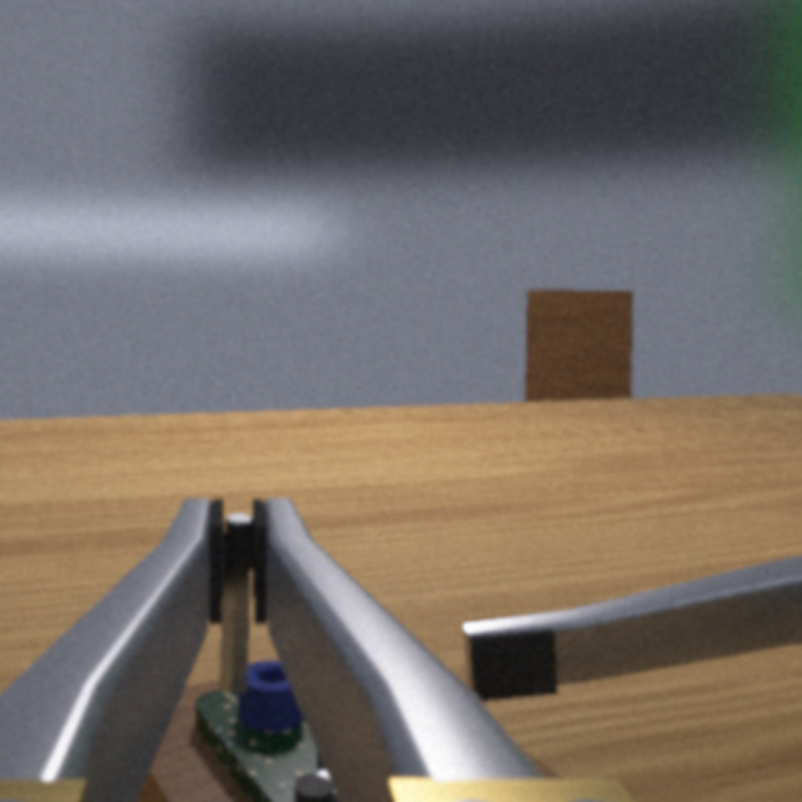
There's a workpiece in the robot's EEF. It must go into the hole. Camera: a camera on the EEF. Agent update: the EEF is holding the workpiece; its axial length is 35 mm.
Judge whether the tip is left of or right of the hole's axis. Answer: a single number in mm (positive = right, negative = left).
-8
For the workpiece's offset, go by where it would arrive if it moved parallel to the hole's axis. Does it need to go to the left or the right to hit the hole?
right
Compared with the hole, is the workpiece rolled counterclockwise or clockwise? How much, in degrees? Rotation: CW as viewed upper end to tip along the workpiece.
Hard to tell from this view: somewhere between 13 degrees clockwise and 24 degrees counterclockwise. I'd look again from closer, or from another side.
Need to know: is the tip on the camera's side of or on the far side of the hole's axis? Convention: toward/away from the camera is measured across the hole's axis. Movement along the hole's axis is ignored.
camera's side
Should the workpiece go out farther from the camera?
Yes
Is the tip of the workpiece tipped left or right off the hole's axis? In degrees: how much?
1 degree left
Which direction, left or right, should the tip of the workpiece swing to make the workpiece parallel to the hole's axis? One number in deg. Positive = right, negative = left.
1
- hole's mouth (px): (271,674)
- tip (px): (233,688)
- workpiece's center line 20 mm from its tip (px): (236,590)
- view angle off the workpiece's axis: 63 degrees
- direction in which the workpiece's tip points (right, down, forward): [-0.03, 1.00, 0.05]
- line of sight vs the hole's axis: 65 degrees
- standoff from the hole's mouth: 1 mm
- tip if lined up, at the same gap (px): (271,668)
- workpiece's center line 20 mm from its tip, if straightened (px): (234,589)
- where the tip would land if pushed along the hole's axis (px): (233,694)
